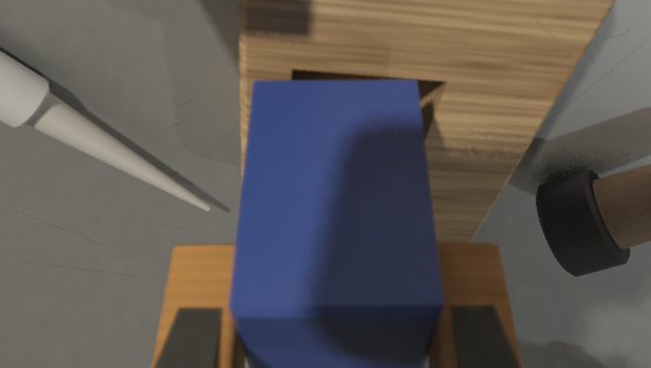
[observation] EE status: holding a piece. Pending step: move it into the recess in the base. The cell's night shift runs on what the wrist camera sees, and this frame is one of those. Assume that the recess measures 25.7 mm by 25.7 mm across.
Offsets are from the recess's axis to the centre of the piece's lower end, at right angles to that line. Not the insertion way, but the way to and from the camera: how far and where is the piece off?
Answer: 4.8 mm too close to the camera

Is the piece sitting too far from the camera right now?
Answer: No

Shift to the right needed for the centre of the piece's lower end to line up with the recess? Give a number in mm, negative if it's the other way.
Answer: +4.2

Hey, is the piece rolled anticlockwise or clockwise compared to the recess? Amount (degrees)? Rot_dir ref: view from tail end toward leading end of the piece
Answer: anticlockwise, 6 deg

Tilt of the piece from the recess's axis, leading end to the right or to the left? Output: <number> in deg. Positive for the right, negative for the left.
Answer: -1

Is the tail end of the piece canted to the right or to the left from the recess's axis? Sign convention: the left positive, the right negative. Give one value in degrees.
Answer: -1

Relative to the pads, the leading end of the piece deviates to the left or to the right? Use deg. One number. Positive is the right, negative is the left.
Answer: 0

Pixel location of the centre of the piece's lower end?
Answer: (335,125)

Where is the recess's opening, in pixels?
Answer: (359,122)

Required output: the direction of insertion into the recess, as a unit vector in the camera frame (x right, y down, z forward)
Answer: [0.01, -0.76, 0.65]

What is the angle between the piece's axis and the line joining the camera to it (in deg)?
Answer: 53 deg

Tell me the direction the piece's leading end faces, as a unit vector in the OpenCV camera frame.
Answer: [-0.01, -0.75, 0.66]

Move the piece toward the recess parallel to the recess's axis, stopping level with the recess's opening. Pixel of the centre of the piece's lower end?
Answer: (335,105)

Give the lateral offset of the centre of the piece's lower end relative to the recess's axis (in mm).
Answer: 6.4 mm
